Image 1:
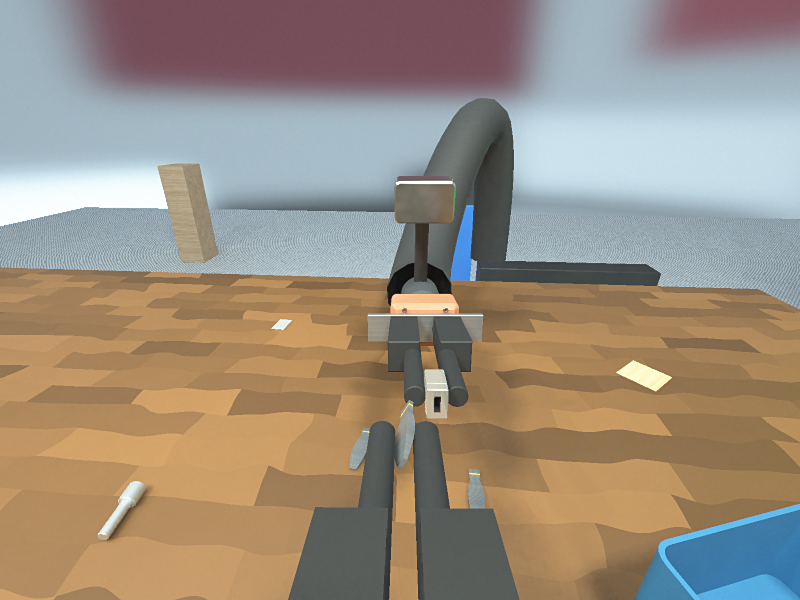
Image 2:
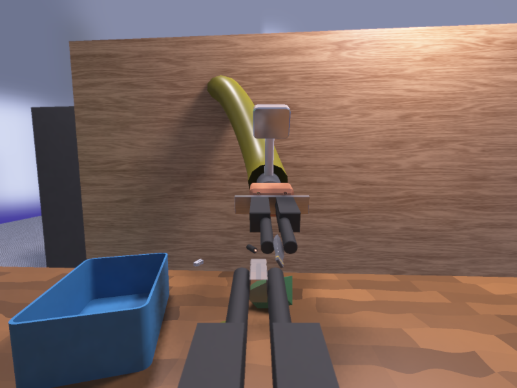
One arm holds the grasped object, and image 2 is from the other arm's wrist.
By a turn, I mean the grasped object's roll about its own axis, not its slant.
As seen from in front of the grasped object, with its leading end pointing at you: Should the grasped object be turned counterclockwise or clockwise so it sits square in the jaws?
clockwise
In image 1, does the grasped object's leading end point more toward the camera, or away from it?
away
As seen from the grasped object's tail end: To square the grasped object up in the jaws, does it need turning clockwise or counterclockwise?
counterclockwise
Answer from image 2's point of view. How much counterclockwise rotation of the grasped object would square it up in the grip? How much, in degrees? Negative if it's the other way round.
-31
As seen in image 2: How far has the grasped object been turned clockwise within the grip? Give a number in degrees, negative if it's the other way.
-31
